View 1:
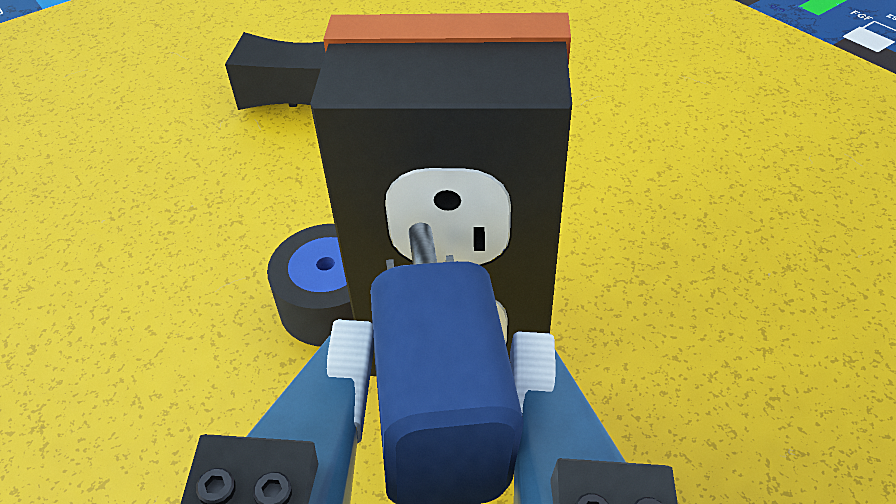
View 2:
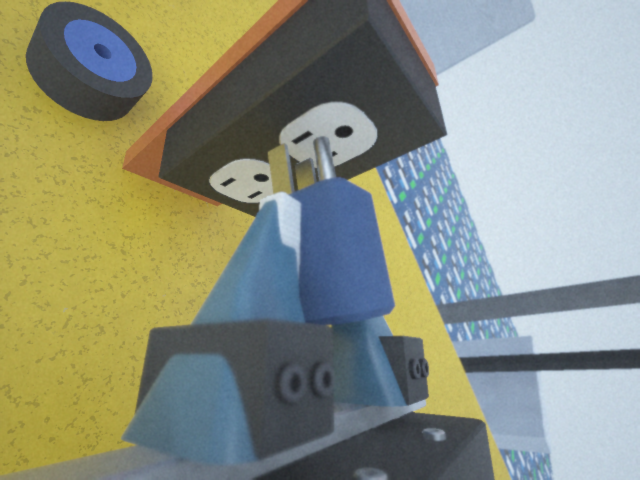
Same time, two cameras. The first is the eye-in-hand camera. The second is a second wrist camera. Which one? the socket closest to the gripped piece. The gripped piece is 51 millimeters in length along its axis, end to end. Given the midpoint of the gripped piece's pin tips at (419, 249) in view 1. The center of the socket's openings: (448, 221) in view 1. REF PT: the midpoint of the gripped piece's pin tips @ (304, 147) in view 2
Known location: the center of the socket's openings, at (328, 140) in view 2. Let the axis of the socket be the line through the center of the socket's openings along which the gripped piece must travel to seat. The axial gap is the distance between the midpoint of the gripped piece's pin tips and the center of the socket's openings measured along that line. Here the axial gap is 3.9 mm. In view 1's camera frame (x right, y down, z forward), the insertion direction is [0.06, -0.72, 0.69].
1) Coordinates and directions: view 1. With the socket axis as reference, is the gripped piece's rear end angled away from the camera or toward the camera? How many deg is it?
toward, 1°
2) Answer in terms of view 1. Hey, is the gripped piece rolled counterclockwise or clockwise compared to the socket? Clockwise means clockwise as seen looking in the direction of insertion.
clockwise
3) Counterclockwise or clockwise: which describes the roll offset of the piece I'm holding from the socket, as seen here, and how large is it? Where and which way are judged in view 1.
Clockwise, 4°.
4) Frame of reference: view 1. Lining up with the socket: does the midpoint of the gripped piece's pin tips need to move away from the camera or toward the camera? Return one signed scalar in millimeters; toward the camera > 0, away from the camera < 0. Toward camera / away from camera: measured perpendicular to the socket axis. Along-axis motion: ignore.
5.2
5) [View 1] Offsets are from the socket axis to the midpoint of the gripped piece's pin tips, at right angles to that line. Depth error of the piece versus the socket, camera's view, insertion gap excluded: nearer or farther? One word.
farther
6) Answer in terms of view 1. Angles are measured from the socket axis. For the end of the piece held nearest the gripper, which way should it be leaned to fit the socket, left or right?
left
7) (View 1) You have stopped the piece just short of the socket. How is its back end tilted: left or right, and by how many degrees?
Right, 11°
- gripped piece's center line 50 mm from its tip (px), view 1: (452, 465)
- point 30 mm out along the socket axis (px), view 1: (439, 336)
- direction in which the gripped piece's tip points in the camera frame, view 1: [-0.13, -0.71, 0.69]
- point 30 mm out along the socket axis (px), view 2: (333, 229)
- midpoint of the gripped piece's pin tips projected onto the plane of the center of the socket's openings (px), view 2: (304, 137)
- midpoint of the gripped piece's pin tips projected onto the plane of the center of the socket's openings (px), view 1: (421, 236)
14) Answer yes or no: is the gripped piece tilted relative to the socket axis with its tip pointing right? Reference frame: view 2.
no
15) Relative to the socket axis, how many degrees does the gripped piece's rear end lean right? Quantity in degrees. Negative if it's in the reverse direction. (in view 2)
7
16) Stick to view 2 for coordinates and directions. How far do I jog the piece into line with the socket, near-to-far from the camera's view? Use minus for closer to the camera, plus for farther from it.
+2.0 mm
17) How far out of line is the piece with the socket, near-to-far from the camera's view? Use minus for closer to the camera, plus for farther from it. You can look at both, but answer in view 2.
-2.0 mm
